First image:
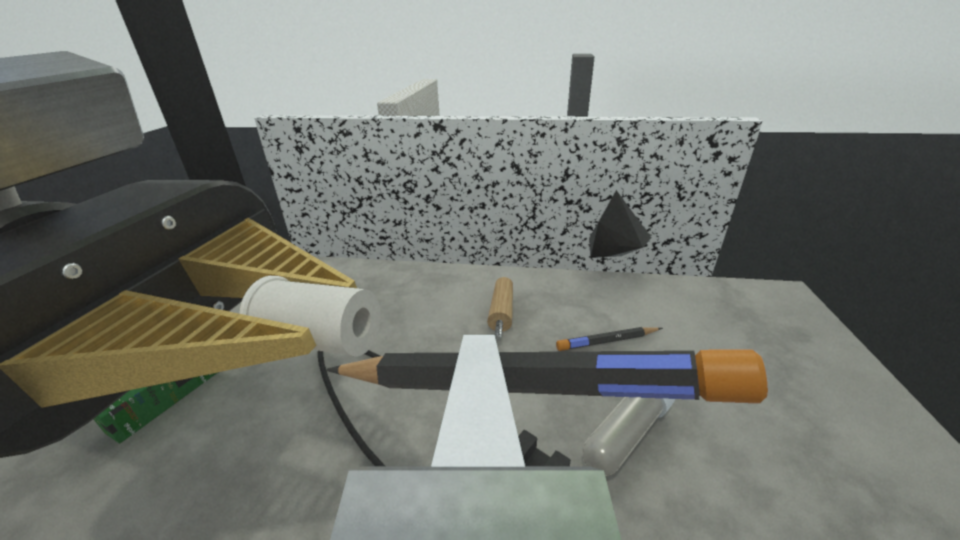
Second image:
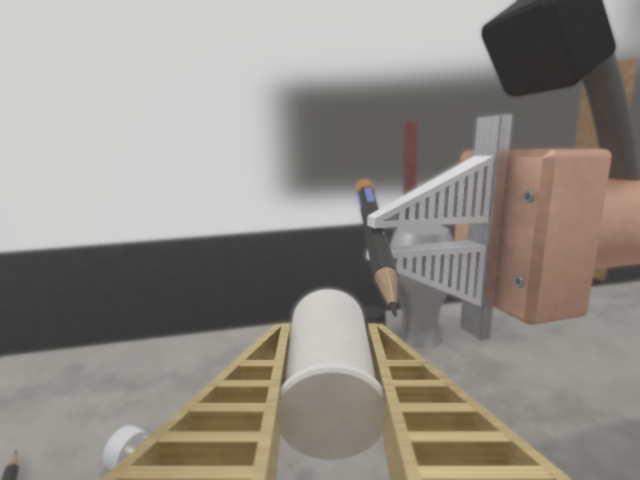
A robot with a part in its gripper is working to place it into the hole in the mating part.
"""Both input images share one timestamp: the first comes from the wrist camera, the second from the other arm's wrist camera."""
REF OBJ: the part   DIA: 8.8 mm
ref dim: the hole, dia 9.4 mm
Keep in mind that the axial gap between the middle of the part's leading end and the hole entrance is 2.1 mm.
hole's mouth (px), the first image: [361, 322]
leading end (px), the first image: [328, 369]
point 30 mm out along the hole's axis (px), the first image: [451, 334]
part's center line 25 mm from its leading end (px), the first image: [404, 370]
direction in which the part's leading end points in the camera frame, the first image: [-0.90, 0.09, 0.42]
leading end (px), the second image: [395, 315]
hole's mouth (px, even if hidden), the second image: [328, 321]
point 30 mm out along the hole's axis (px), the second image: [326, 277]
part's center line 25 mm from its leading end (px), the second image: [383, 267]
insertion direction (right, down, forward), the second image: [0.00, 0.33, -0.94]
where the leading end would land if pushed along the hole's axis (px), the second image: [396, 319]
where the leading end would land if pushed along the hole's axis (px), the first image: [321, 368]
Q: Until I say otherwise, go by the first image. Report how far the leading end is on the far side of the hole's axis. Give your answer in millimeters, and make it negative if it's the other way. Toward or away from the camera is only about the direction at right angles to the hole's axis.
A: -13.8
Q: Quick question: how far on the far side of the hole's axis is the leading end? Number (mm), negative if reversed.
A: -13.8
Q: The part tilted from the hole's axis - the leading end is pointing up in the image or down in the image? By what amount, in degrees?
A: 7 degrees down
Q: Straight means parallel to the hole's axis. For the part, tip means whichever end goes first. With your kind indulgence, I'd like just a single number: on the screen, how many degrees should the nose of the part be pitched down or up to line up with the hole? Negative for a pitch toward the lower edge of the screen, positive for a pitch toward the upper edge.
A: +7°
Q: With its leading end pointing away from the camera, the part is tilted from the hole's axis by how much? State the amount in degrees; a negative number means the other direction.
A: 9
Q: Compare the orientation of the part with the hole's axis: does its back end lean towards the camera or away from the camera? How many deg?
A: 9 degrees towards
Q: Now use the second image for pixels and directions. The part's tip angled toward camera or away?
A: away
